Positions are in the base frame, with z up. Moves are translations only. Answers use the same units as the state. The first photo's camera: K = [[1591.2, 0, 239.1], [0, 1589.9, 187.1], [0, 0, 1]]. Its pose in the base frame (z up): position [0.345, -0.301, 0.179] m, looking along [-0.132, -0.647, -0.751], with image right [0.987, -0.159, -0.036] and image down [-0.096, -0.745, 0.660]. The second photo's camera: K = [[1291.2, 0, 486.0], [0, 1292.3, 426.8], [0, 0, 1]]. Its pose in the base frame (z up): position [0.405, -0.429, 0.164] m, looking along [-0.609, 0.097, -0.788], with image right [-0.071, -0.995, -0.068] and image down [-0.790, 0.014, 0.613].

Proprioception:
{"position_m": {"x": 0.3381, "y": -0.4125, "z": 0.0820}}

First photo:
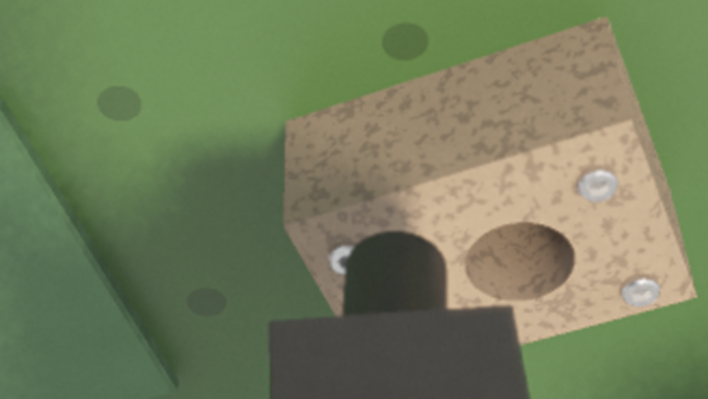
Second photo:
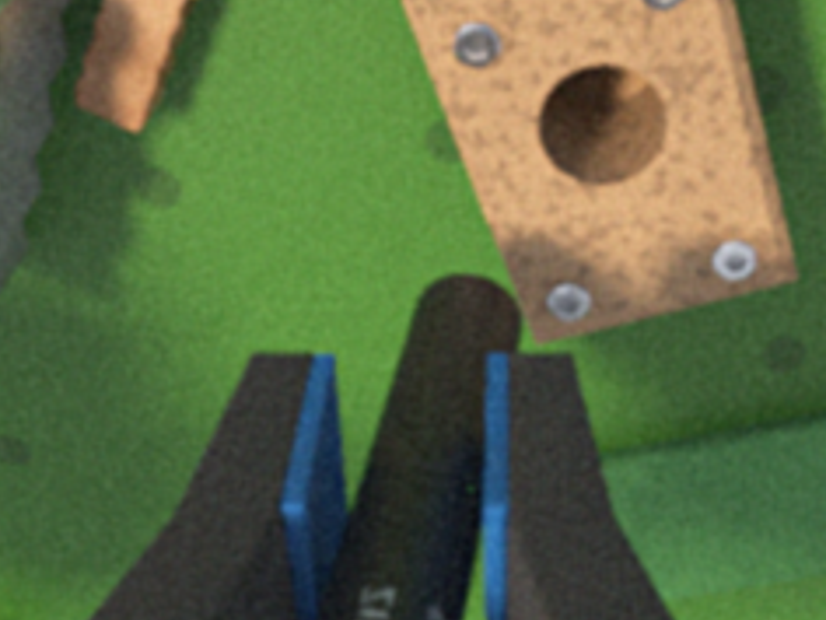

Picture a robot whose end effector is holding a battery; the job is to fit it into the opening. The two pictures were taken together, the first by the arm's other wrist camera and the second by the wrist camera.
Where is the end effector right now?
{"x": 0.3381, "y": -0.4125, "z": 0.0820}
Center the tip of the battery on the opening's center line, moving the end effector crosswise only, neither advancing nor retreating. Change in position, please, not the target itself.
{"x": 0.0132, "y": -0.0128, "z": 0.0000}
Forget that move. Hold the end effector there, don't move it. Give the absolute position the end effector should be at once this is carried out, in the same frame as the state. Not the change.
{"x": 0.3381, "y": -0.4125, "z": 0.0820}
